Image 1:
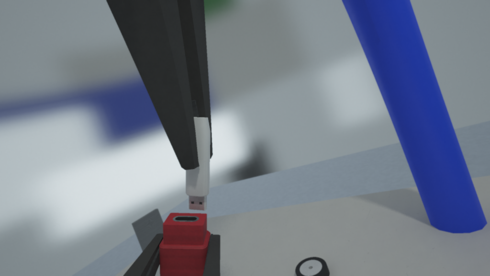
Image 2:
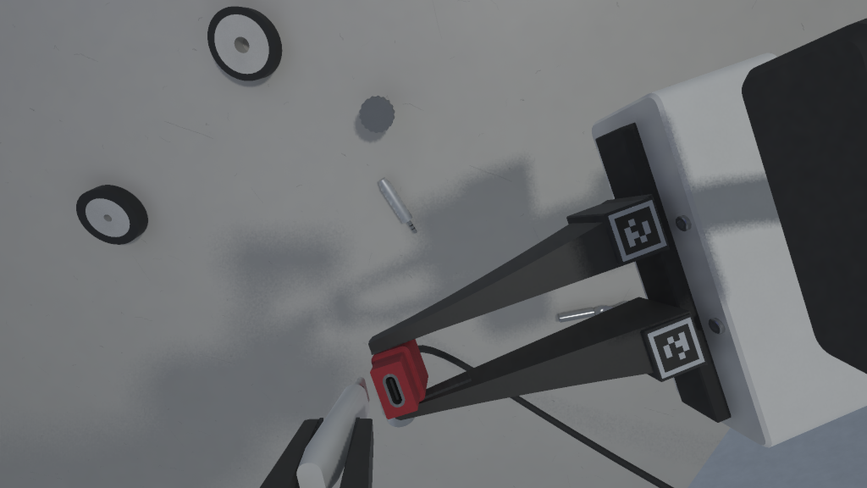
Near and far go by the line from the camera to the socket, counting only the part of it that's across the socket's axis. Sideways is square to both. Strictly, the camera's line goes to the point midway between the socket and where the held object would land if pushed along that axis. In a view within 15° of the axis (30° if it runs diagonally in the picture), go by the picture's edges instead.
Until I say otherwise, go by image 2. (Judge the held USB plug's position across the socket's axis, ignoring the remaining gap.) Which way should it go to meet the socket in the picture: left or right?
Right

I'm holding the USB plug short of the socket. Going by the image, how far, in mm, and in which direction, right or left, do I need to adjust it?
8 mm, right

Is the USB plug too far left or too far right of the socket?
left

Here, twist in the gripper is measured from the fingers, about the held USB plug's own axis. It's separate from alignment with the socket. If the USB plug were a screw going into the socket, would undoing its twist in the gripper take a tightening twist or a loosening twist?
It would take a tightening twist of 12 degrees.

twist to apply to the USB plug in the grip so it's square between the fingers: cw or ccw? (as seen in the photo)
cw

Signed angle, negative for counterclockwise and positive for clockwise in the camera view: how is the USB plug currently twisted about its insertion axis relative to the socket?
7°

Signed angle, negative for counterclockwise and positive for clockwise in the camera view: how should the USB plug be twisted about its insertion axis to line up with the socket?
-7°

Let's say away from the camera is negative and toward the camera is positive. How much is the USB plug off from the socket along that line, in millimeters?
-4 mm
